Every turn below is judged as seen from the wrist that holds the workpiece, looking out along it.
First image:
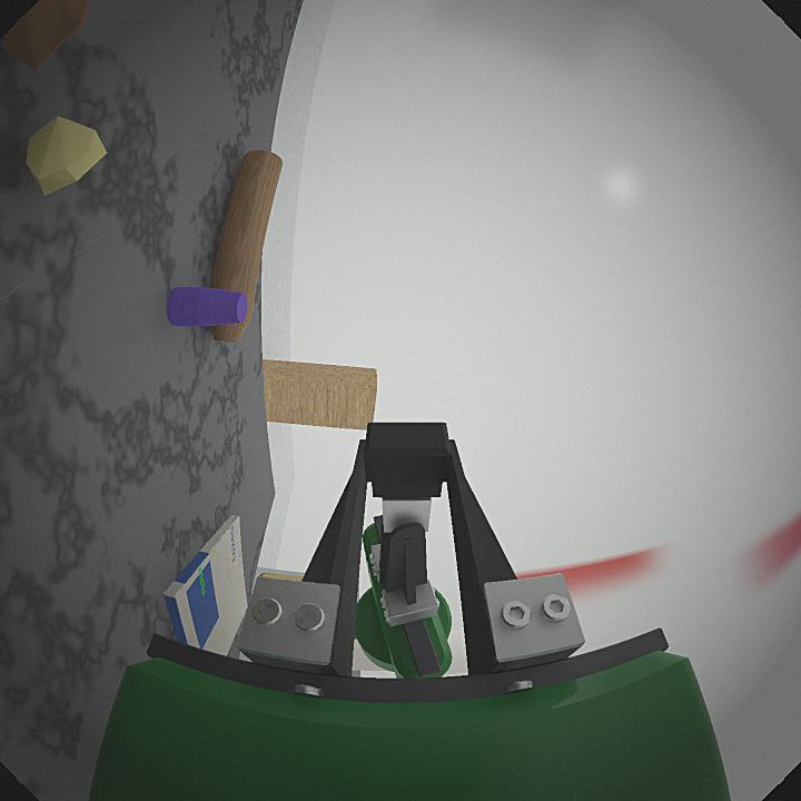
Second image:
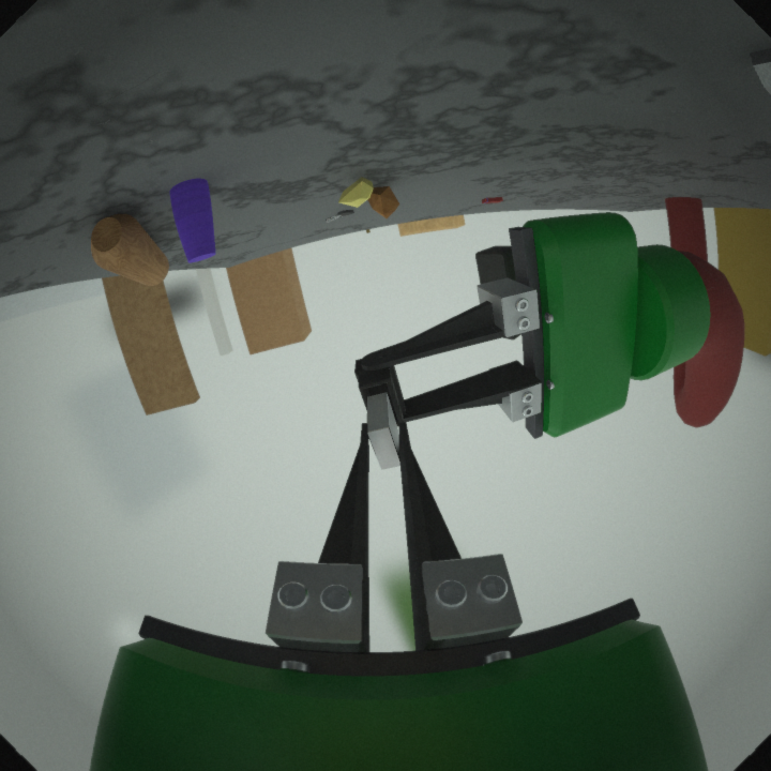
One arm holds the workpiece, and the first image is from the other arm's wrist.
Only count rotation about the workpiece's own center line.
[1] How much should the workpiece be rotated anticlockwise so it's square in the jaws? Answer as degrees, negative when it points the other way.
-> -15
